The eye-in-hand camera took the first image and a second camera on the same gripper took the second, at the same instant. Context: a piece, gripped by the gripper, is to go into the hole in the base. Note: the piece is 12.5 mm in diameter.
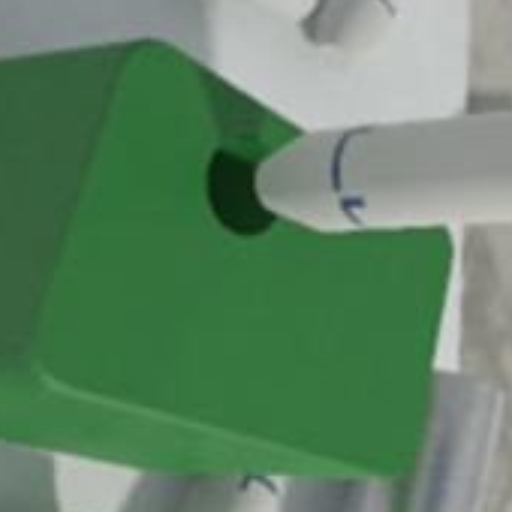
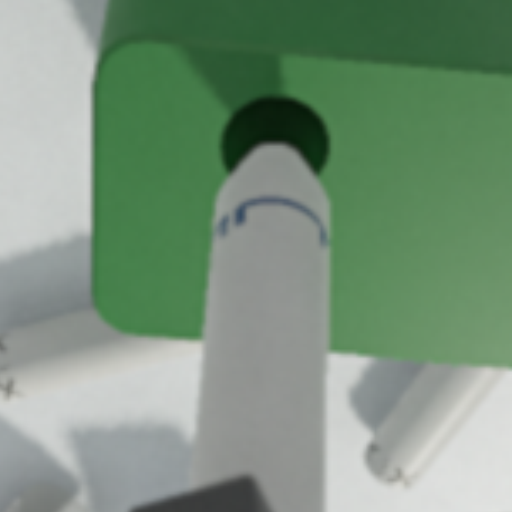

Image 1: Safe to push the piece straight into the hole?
Yes. It's lined up and straight, so guide it straight in.
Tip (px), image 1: (277, 183)
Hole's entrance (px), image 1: (246, 186)
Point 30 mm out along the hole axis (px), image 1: (447, 170)
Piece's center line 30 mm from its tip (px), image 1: (481, 168)
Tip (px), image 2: (273, 171)
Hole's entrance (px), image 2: (274, 147)
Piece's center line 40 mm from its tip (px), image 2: (261, 417)
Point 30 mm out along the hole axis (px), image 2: (269, 314)
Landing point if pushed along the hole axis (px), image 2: (274, 147)
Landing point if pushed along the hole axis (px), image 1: (246, 186)
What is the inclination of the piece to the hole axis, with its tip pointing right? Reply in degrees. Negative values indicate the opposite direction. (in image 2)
1
